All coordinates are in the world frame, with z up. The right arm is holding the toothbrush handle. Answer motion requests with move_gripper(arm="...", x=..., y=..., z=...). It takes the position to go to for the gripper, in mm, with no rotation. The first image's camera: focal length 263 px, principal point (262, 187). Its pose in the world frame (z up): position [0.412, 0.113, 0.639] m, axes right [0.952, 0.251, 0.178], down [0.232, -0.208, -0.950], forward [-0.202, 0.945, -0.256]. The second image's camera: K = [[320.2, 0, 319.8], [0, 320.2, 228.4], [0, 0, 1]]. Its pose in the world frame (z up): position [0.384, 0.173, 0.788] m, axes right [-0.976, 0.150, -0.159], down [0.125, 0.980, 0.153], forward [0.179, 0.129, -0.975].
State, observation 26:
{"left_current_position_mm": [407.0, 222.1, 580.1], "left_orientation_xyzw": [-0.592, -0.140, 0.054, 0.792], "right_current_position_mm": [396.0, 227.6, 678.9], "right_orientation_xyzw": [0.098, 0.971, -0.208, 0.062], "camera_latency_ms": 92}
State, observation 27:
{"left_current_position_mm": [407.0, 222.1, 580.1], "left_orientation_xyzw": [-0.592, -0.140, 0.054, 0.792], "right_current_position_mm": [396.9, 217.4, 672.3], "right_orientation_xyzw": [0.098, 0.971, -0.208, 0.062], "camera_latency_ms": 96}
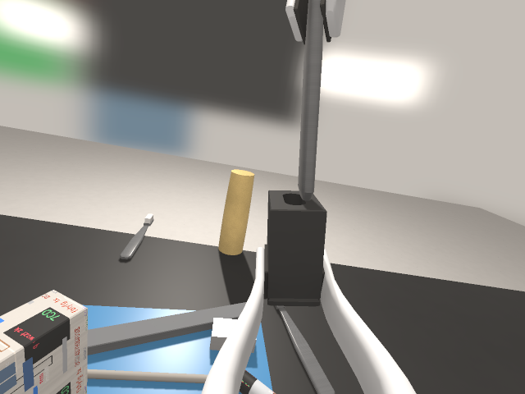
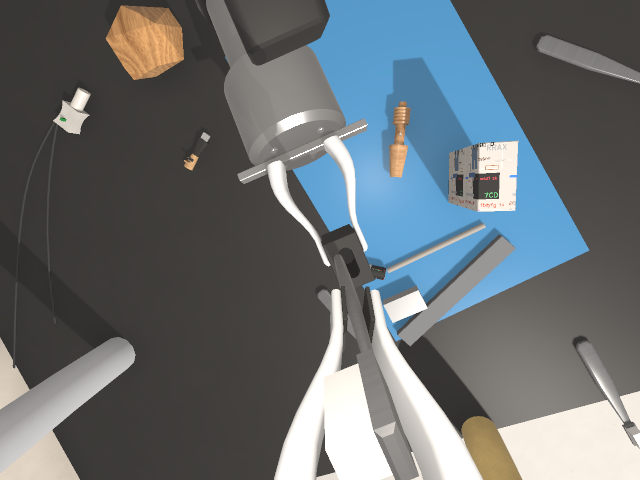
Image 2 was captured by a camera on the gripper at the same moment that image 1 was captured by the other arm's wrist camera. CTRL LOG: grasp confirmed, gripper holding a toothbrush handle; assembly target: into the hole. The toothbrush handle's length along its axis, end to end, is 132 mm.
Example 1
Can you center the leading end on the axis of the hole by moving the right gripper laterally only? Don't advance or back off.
move_gripper(arm="right", x=392.3, y=217.0, z=671.5)

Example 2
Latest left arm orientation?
[-0.592, -0.140, 0.054, 0.792]

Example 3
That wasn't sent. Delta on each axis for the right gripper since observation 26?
[0.9, -10.2, -6.6]
